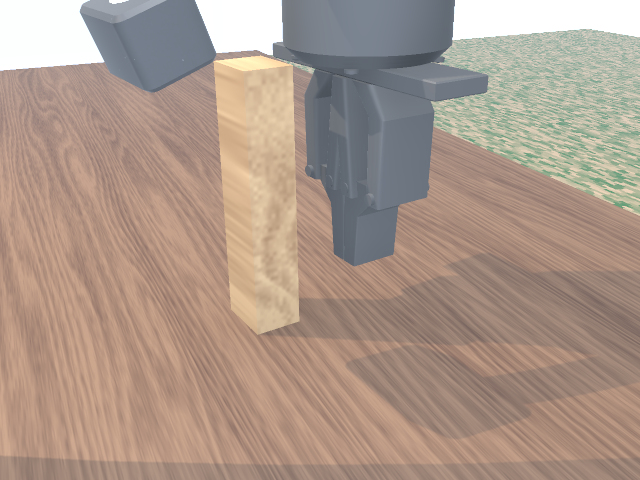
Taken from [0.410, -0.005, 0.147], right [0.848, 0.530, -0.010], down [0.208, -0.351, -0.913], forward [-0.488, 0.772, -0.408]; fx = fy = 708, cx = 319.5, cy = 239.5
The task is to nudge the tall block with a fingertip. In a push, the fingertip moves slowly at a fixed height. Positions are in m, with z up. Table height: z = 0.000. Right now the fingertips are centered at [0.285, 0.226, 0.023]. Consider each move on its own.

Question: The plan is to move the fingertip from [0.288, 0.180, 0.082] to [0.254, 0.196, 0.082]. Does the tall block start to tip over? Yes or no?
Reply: Yes

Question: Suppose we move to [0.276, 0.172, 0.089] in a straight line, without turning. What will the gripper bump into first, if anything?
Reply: The tall block

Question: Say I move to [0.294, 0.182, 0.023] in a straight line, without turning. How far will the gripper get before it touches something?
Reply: About 0.010 m

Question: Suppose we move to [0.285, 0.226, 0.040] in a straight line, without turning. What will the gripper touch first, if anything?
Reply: Nothing
